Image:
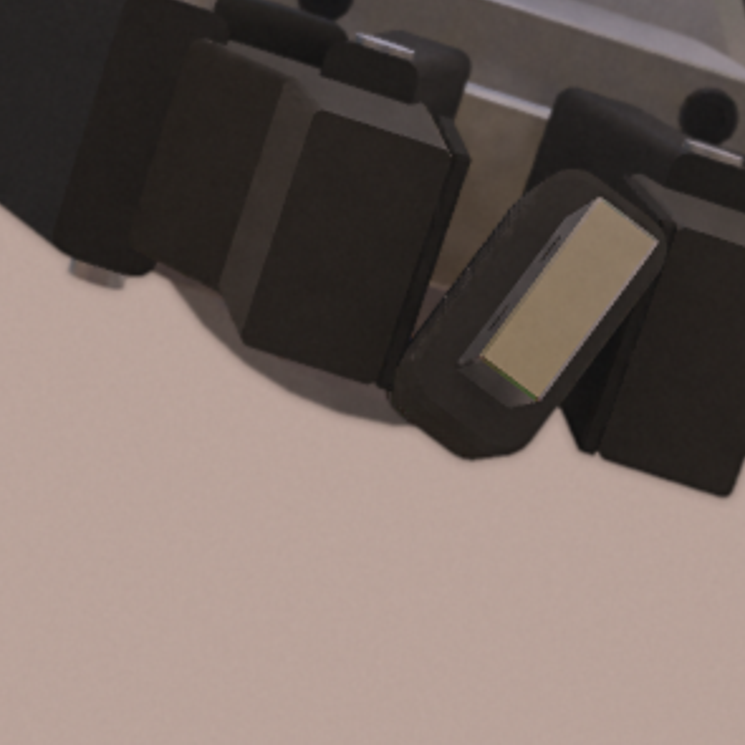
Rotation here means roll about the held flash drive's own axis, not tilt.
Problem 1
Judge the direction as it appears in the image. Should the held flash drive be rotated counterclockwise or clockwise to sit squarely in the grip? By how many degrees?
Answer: counterclockwise, 19°
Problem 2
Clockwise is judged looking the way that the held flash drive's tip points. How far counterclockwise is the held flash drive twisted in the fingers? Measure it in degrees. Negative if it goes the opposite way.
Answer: +19
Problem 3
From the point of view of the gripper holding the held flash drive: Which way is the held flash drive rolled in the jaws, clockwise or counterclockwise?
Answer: counterclockwise
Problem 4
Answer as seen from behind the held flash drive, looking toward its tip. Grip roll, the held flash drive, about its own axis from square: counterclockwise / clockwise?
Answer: counterclockwise
